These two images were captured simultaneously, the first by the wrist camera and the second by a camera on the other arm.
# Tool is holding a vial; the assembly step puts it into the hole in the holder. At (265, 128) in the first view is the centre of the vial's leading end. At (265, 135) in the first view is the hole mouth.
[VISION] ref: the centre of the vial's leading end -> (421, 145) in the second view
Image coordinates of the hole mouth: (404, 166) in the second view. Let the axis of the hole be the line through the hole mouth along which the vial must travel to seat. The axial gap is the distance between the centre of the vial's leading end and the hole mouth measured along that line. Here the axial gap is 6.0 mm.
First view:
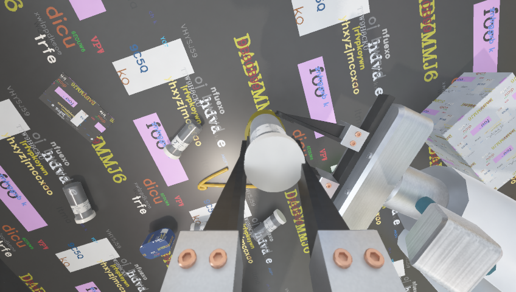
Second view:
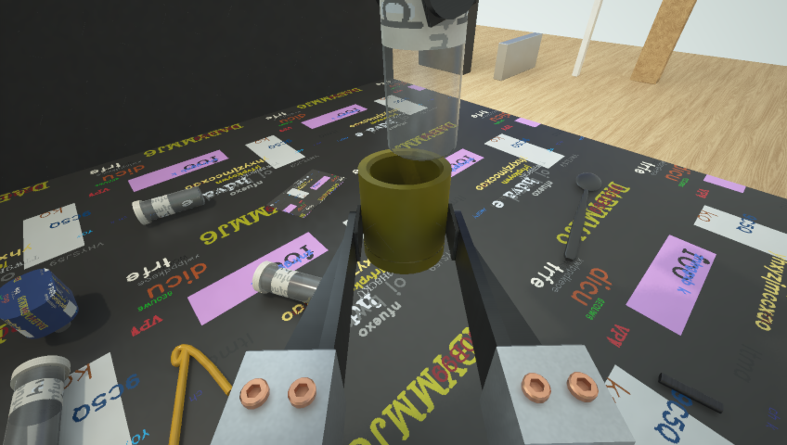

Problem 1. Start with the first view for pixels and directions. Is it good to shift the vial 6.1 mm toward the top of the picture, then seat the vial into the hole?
Not yet. That move goes the wrong way. Swing the vial's tail end 3 degrees left and 3 degrees toward the top of the picture, pivoting on its tip. Shift the vial 6.1 mm toward the bottom of the picture. Then guide it straight in.
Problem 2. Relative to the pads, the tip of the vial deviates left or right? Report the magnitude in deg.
3 degrees left
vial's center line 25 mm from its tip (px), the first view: (268, 139)
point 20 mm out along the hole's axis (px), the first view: (265, 142)
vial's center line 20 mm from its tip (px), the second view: (422, 80)
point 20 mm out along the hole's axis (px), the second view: (405, 103)
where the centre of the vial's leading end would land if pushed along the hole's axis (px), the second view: (421, 162)
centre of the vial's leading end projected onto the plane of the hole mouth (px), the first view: (265, 127)
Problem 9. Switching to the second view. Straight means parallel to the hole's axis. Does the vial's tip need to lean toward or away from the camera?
It needs to lean toward the camera.
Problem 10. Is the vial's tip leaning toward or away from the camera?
It's leaning away from the camera.
